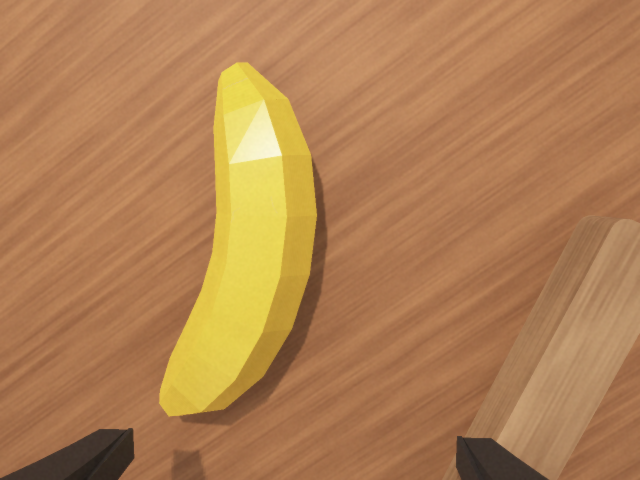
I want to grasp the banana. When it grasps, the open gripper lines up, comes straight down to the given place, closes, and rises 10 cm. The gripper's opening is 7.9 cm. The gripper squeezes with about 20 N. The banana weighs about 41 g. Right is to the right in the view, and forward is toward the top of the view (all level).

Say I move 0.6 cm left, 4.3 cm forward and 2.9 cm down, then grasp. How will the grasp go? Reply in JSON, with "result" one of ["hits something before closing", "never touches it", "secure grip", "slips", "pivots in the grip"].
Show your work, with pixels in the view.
Open fingertips: (150, 253) and (413, 256)
Their height above the table: 0.5 cm
Way in: clear.
The fingers overlap it by 2.0 cm from their tips.
Width at the pads: 2.9 cm
Once gripped, the pads press on it about 10° from head-on.
Weight: about 41 g
Center of mass: (245, 259), 0.4 cm horizontally from the middle of where it's gripped
The pads can hold that.
Answer: {"result": "secure grip"}

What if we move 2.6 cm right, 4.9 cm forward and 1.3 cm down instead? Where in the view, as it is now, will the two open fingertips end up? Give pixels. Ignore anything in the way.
(246, 240) and (550, 243)

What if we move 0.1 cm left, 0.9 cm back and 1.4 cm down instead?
(154, 444) and (437, 451)

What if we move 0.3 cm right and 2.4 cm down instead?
(178, 399) and (444, 405)

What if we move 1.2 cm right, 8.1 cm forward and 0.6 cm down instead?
(177, 112) and (511, 111)
